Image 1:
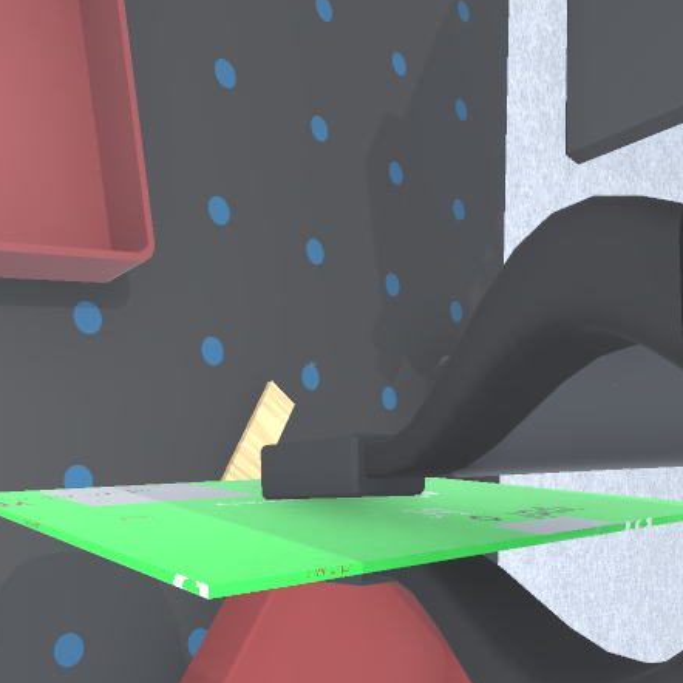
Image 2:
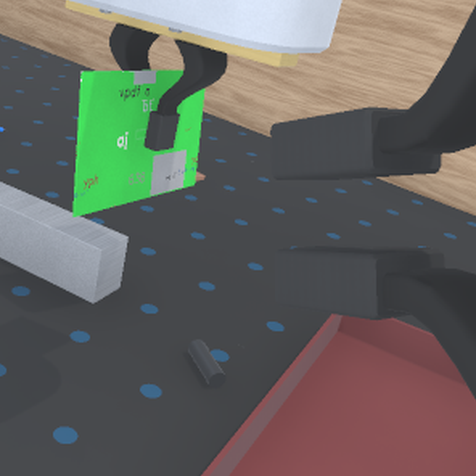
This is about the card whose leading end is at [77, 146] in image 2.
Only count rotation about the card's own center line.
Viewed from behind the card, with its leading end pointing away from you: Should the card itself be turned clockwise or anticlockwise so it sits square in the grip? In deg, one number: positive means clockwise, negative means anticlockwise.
-8
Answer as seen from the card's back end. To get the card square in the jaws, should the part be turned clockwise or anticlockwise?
Anticlockwise
